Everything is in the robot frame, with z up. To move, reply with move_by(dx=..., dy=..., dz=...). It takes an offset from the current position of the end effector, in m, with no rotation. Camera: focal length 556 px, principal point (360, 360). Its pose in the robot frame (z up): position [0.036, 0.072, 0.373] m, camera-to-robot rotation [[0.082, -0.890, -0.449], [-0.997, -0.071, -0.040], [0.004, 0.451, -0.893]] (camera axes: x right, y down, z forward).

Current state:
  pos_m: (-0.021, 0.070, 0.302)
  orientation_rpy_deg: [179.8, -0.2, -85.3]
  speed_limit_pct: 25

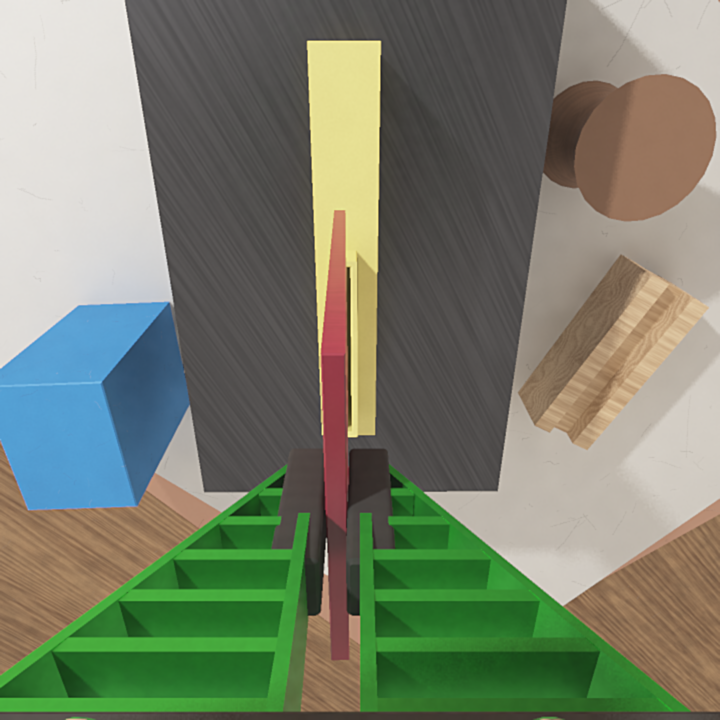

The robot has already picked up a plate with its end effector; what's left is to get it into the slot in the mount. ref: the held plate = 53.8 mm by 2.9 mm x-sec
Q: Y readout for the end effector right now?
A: 0.070
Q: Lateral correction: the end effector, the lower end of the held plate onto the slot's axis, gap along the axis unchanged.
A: move_by(dx=-0.017, dy=-0.002, dz=0.000)
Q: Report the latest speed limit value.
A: 25%
